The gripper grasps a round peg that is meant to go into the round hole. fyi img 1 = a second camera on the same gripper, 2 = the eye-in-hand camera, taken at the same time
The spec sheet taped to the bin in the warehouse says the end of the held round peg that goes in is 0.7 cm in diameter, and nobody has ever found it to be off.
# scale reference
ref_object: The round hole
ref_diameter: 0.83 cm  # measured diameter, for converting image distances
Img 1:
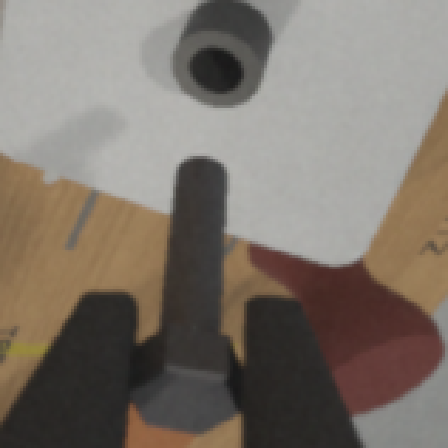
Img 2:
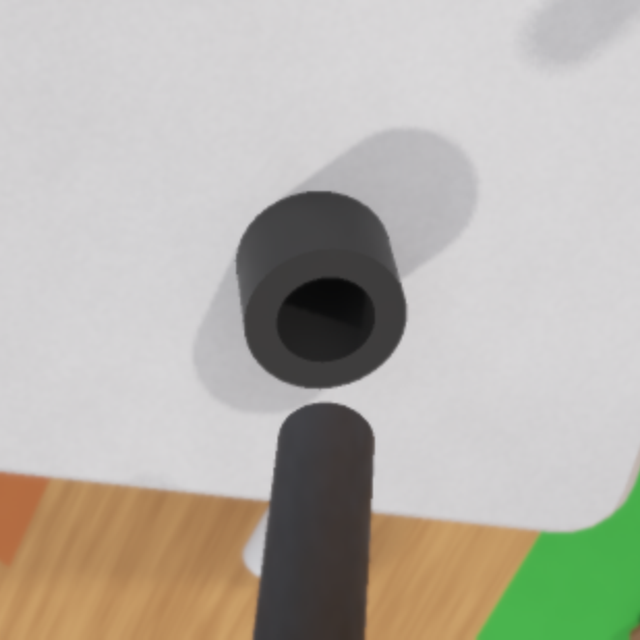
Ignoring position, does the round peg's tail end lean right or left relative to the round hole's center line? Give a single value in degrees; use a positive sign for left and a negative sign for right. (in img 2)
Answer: 9.9

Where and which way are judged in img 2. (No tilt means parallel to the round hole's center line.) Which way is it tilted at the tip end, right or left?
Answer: right

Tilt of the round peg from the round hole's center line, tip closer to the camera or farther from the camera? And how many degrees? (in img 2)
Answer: closer, 0.2°

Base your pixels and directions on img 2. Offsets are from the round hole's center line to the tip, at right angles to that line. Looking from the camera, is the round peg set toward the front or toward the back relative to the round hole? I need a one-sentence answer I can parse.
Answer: It is set toward the front.

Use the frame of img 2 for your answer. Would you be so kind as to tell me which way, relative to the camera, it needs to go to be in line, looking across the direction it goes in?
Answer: Away from the camera
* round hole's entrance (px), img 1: (216, 70)
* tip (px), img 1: (201, 176)
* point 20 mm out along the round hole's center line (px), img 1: (184, 156)
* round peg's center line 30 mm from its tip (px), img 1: (188, 349)
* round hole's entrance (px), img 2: (326, 320)
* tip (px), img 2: (326, 441)
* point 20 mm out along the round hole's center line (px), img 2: (357, 472)
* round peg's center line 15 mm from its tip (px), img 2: (313, 593)
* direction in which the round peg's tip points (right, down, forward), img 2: [0.00, -0.42, 0.91]
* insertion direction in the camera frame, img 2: [-0.17, -0.39, 0.90]
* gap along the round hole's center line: 20.0 mm
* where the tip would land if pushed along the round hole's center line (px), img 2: (298, 291)
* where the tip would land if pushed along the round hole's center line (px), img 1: (231, 88)
